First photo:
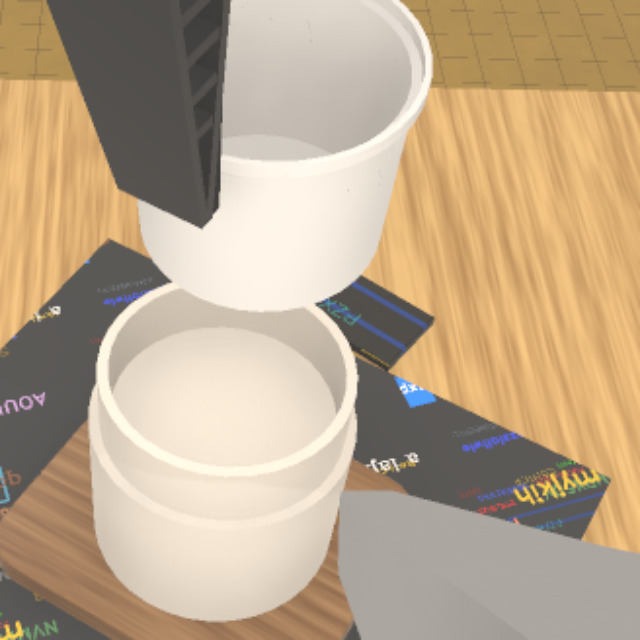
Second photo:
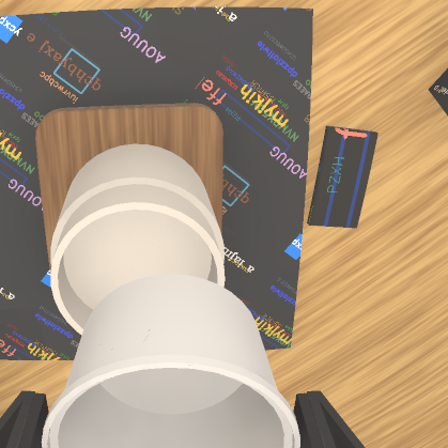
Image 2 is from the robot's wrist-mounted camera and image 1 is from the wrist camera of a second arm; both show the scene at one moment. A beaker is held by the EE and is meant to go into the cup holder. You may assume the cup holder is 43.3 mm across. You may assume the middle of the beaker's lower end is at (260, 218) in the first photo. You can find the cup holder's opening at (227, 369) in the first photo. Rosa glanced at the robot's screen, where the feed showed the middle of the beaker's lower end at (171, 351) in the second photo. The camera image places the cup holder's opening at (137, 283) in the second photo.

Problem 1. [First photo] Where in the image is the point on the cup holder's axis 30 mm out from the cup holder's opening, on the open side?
(239, 248)
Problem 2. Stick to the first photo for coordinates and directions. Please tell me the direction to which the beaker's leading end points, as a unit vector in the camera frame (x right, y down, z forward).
[0.00, 0.53, 0.85]
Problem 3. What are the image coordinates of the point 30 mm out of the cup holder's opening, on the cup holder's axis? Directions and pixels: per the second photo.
(138, 351)
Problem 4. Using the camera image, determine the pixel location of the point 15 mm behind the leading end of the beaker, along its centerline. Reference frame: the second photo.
(171, 396)
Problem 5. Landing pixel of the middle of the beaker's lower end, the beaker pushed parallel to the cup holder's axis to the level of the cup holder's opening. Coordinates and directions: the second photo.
(164, 281)
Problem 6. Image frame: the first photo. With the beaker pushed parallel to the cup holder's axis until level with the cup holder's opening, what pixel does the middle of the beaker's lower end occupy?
(245, 343)
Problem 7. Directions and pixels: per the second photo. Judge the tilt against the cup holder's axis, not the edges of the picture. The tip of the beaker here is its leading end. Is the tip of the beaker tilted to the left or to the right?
The tip is tilted to the right.
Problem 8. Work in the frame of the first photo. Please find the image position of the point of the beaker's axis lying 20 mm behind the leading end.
(267, 121)
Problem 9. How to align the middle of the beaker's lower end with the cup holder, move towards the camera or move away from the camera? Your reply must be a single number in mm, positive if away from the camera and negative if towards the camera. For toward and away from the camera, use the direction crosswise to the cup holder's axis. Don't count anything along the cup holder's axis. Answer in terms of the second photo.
0
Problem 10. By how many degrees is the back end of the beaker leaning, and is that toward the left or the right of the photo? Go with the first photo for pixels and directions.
2°, toward the left.
